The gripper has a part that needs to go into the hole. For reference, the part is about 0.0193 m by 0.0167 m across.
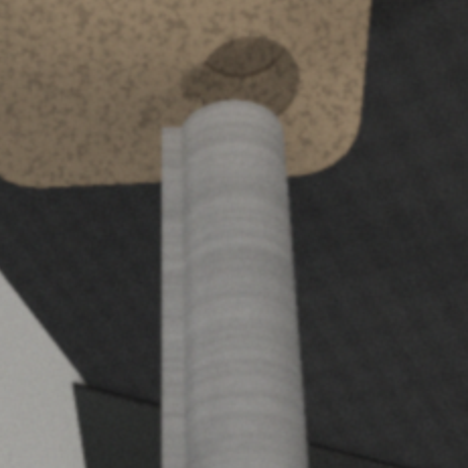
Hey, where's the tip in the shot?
[231, 137]
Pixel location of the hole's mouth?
[248, 82]
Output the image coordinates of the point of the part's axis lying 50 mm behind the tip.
[242, 412]
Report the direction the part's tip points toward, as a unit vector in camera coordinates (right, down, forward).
[0.01, -0.85, 0.52]
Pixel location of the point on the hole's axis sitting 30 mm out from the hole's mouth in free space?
[263, 186]
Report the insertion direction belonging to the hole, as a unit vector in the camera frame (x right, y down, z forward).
[0.00, -0.68, 0.73]
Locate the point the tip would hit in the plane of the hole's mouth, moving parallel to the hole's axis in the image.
[226, 97]
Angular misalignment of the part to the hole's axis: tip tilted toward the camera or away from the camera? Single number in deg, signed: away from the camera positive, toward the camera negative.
-15.0
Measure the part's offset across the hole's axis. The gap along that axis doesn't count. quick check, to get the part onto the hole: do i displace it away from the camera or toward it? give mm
toward the camera, 2.1 mm
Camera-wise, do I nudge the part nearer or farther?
nearer
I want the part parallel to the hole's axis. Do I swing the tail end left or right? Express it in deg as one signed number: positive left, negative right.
-3.2
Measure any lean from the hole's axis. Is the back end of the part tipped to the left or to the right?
left
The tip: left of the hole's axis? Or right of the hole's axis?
left
